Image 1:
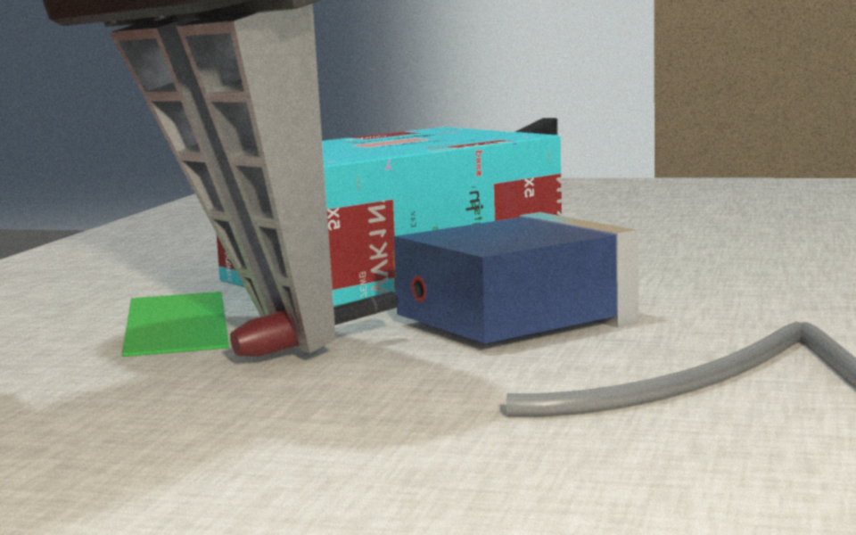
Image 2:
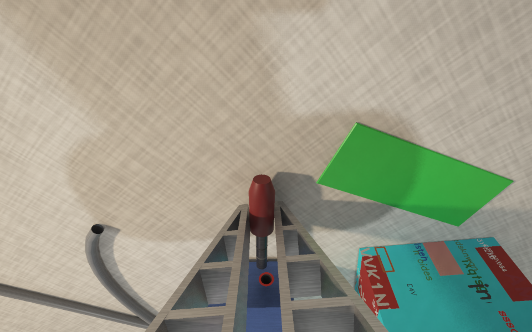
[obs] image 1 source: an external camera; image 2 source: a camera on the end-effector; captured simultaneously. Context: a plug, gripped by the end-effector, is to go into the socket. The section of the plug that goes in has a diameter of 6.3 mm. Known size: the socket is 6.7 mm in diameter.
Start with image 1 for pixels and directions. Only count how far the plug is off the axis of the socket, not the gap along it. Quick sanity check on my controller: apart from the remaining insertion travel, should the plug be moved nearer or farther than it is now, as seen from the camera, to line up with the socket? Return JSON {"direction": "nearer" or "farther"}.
{"direction": "farther"}
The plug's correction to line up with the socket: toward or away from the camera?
Away
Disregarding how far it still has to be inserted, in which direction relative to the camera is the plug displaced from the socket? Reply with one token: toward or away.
toward
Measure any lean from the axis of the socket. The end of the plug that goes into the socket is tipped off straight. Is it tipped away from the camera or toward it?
toward
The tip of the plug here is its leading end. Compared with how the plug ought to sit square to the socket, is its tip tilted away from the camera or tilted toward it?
Toward it
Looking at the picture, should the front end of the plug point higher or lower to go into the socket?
lower
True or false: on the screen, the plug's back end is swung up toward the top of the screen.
False
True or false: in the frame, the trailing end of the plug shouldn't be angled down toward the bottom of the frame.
True
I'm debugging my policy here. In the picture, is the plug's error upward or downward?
Downward
